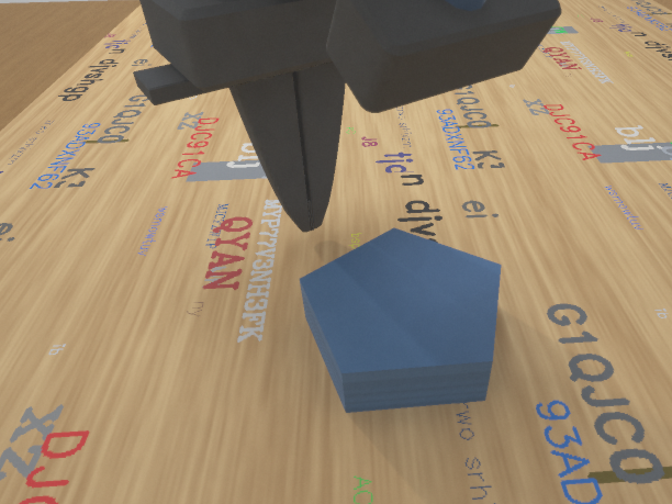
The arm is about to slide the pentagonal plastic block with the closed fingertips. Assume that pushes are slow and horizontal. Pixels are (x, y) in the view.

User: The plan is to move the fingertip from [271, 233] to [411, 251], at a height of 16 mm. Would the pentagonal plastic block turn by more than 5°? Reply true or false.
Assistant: true

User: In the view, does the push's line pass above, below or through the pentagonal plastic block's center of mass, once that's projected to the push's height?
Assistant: Above it

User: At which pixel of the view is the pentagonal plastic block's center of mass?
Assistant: [405, 314]

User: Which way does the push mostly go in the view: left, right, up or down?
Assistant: right
